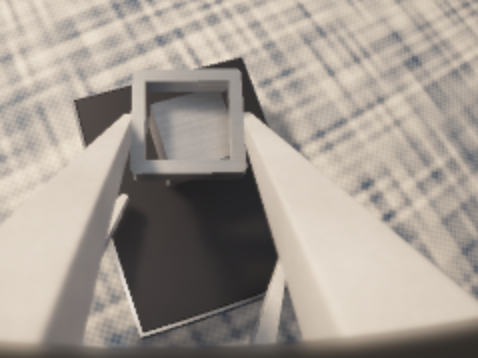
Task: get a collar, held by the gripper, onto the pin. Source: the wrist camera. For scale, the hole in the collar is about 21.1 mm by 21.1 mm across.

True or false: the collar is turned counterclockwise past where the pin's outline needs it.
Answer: False

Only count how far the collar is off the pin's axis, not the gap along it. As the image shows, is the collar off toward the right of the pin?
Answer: No

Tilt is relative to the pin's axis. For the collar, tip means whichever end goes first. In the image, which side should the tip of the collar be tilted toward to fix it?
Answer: Left

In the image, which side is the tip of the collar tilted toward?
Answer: Right

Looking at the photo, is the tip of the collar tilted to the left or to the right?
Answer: To the right.

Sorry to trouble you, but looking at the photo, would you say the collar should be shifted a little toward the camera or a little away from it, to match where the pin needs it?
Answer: away
